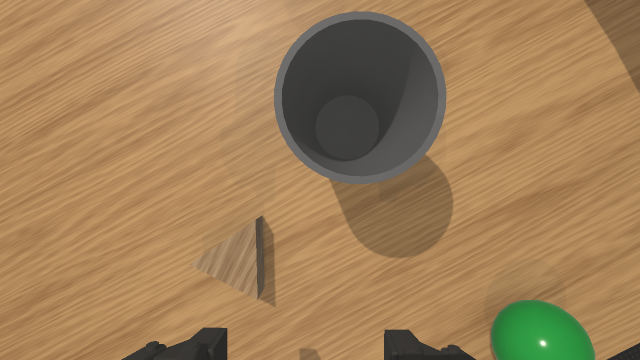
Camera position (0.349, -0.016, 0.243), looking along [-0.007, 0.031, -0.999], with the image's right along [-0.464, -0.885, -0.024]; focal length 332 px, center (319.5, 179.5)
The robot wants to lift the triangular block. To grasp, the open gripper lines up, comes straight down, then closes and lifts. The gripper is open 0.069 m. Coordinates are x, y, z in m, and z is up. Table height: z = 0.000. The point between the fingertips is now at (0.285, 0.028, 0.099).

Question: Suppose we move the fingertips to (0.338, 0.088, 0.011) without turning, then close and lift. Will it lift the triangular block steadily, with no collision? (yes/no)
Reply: no

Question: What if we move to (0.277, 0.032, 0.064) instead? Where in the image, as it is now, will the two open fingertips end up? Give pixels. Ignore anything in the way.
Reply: (247, 329) and (373, 331)

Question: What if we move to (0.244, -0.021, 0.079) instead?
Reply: (363, 354) and (503, 356)

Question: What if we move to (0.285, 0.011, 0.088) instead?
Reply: (266, 318) and (412, 319)
